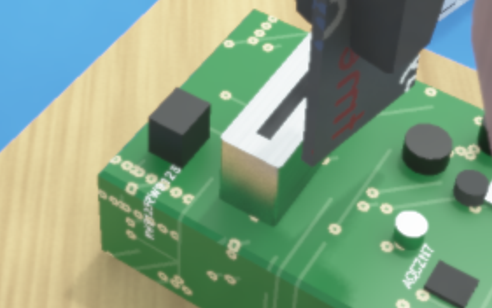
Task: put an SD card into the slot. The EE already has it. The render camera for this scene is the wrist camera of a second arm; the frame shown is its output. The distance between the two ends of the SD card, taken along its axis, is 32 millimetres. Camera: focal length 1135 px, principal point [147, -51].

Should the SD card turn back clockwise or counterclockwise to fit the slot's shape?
counterclockwise
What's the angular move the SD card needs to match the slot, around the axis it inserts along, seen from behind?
12 degrees counterclockwise
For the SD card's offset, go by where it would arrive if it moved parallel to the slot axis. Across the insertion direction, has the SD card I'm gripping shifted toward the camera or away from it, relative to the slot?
It has shifted toward the camera.
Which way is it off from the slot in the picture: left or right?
Right
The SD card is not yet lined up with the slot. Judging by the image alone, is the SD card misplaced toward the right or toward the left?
Toward the right
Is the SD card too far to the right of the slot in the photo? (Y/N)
Y
